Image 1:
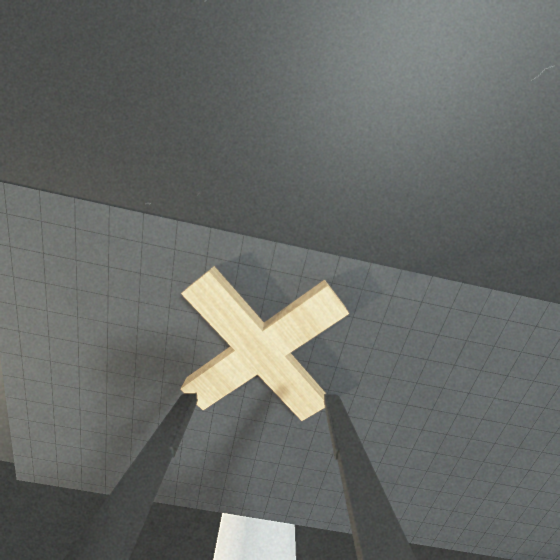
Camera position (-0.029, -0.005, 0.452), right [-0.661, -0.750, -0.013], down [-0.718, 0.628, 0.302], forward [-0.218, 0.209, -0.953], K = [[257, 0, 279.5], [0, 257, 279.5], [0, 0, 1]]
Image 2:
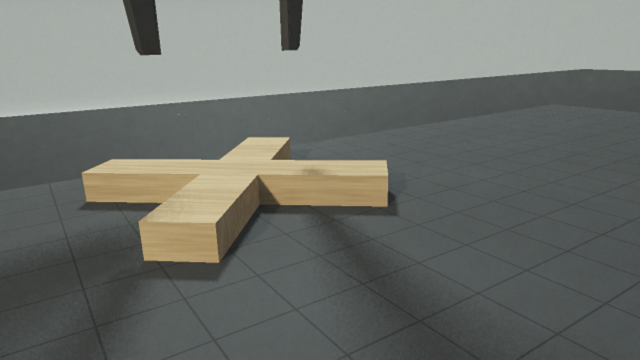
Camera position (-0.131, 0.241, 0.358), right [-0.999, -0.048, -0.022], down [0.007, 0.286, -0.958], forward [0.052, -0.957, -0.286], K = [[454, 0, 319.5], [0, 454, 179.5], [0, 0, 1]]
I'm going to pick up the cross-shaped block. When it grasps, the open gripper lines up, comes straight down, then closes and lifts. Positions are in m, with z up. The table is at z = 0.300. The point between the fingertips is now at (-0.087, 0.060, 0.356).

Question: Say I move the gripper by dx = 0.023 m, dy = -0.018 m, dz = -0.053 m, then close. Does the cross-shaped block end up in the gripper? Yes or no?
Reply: No

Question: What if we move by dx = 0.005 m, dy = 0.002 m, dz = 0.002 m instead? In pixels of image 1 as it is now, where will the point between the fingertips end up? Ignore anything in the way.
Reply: (248, 396)

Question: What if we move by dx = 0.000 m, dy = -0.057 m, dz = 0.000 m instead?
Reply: (362, 323)

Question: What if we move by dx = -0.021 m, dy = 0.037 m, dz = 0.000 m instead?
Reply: (233, 461)

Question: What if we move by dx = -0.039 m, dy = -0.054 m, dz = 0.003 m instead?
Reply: (411, 392)
